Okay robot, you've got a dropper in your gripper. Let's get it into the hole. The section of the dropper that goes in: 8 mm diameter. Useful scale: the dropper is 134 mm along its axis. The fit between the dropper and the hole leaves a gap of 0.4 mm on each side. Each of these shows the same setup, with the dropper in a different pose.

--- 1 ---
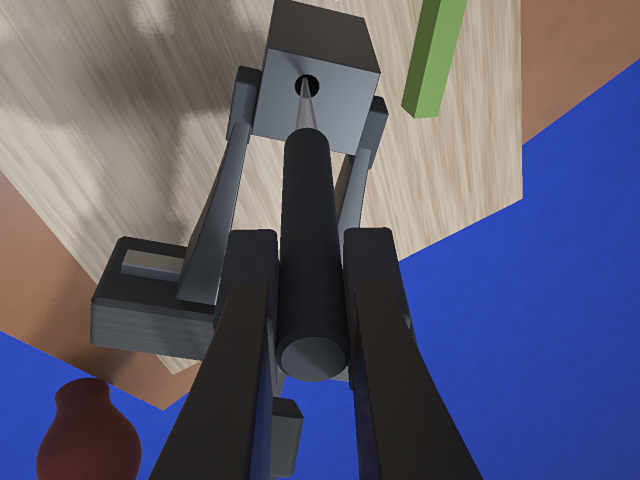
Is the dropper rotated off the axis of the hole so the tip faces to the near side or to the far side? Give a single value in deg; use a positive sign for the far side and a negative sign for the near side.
1.1
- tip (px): (304, 79)
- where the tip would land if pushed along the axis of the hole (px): (304, 78)
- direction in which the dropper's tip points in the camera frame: [-0.03, -0.57, 0.82]

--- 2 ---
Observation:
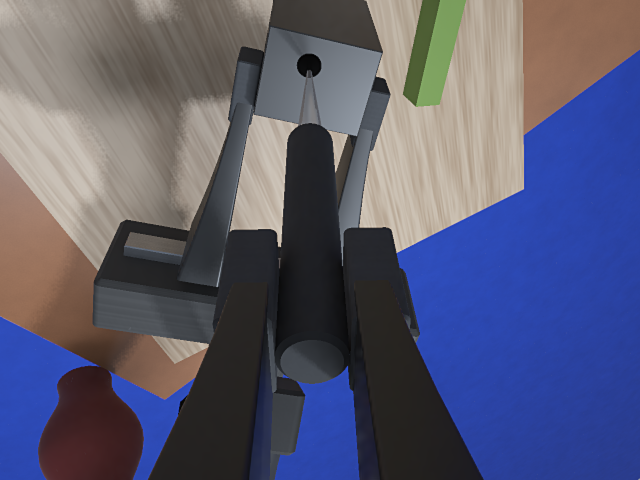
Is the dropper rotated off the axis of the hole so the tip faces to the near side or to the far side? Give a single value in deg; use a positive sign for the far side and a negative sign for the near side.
0.0
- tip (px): (309, 72)
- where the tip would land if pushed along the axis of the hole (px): (309, 66)
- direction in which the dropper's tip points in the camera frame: [-0.02, -0.59, 0.81]

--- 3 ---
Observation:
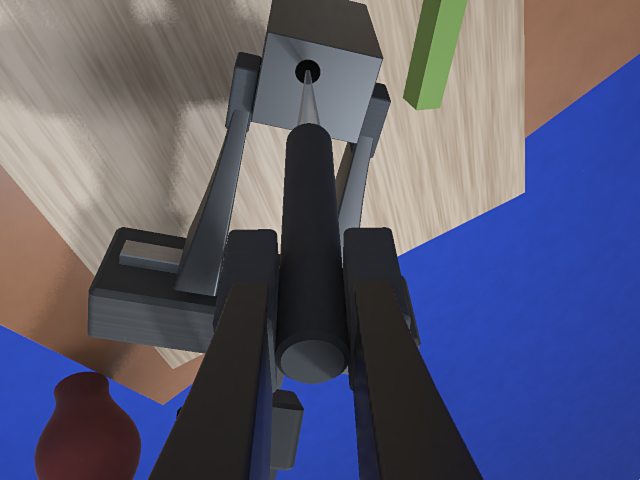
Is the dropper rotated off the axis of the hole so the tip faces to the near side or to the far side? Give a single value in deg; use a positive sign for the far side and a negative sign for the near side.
0.0
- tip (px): (307, 72)
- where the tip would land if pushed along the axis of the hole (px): (307, 72)
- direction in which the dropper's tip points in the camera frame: [-0.02, -0.59, 0.81]

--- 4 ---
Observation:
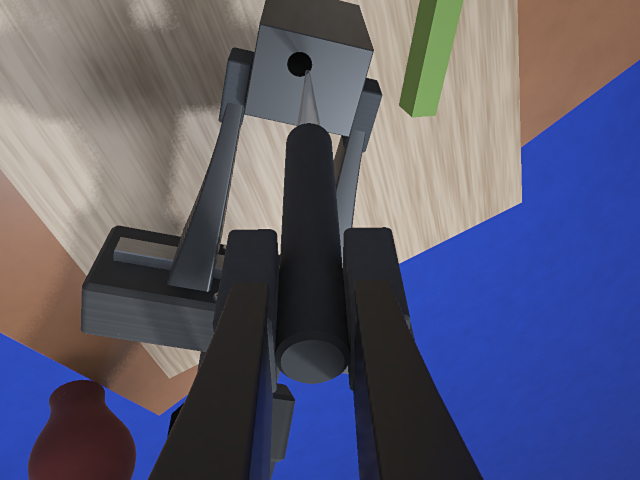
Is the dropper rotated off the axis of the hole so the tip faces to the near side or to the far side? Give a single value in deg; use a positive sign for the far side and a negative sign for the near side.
-2.1
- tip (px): (307, 72)
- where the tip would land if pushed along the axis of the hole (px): (307, 67)
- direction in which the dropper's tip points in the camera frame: [-0.02, -0.59, 0.81]

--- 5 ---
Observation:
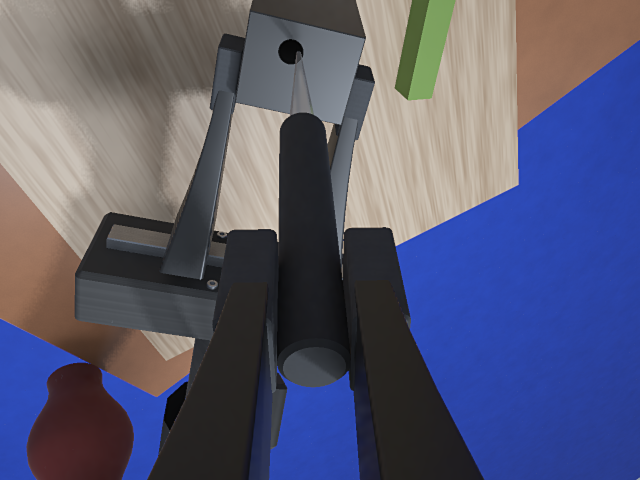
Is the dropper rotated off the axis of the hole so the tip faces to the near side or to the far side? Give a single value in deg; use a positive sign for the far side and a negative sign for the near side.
-3.3
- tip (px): (298, 53)
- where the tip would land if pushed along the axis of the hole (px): (298, 48)
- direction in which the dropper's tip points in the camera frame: [-0.05, -0.63, 0.77]

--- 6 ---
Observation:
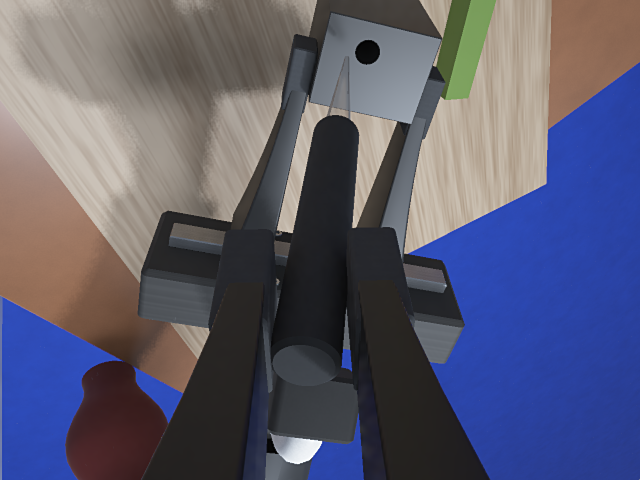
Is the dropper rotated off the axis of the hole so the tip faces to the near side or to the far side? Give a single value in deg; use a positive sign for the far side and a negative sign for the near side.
-1.0
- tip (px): (347, 58)
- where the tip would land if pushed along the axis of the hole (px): (345, 50)
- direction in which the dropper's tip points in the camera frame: [0.09, -0.62, 0.78]

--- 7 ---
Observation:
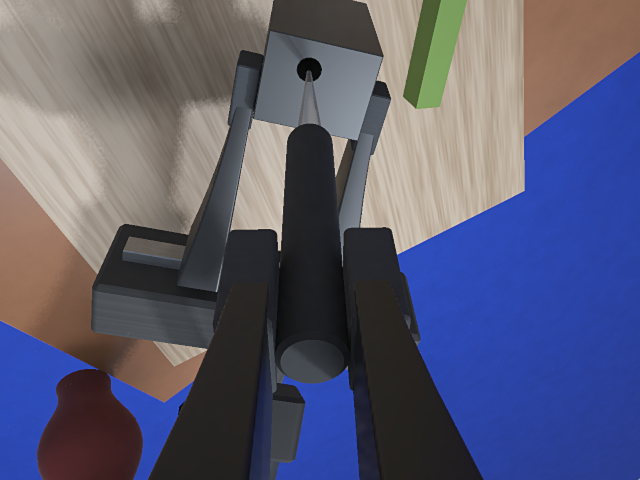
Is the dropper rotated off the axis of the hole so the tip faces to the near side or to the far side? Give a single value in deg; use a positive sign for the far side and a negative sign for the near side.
0.1
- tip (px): (308, 72)
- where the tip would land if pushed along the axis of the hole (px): (308, 69)
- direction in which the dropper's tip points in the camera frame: [-0.02, -0.59, 0.81]
